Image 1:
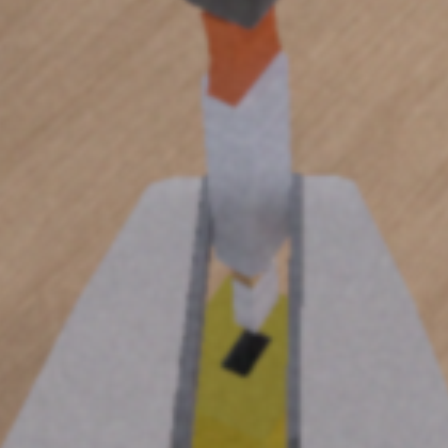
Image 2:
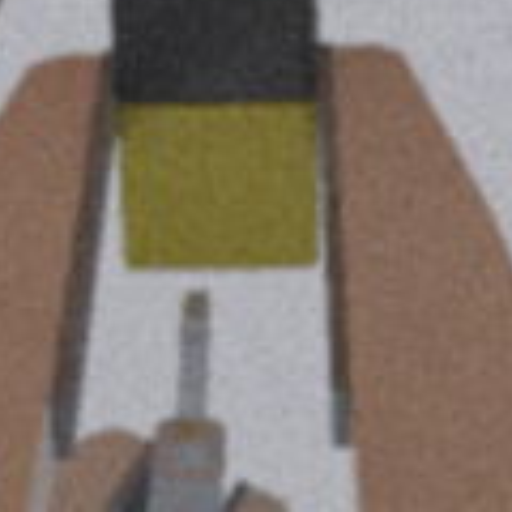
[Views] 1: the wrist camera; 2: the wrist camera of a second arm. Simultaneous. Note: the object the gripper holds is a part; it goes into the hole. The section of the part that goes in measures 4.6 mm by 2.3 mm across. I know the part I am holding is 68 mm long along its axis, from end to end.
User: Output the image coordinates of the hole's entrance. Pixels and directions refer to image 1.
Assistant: (246, 352)
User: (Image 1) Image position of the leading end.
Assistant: (257, 314)
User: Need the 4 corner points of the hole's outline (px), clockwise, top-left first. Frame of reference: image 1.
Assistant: (246, 328), (270, 338), (245, 376), (221, 365)
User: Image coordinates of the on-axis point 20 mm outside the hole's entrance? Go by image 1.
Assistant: (234, 220)
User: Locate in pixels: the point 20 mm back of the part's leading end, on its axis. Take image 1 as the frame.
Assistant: (250, 191)
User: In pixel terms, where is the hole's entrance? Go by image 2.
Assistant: (227, 198)
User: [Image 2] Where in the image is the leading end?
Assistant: (196, 305)
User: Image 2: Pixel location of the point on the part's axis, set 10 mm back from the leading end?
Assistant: (190, 420)
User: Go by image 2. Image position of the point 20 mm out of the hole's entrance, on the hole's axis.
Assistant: (234, 416)
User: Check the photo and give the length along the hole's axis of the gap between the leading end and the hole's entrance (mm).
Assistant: 8.6
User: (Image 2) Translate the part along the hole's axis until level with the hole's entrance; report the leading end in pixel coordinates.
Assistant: (192, 208)
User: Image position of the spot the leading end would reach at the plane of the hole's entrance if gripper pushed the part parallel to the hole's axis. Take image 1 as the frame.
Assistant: (261, 369)
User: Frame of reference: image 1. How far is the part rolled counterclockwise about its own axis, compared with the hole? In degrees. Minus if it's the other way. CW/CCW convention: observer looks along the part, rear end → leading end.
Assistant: -2
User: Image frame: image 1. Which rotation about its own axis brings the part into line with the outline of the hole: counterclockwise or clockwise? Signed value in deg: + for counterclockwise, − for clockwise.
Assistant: +2
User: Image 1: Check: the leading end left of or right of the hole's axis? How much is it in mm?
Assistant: 1.5 mm right
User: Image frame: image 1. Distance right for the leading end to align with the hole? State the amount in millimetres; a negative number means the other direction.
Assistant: -1.5
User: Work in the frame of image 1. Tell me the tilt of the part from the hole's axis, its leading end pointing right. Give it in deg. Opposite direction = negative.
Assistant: -1
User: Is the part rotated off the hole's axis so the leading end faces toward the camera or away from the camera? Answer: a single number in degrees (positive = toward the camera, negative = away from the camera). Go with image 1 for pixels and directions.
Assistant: -6
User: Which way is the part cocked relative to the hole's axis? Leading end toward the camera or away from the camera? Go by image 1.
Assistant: away
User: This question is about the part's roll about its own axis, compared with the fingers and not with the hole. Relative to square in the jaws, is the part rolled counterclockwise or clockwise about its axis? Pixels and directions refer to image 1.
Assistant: clockwise
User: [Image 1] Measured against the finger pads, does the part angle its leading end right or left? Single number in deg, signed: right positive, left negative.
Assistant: 0
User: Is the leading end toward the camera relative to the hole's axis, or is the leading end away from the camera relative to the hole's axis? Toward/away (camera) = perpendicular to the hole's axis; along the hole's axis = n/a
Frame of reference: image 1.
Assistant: toward
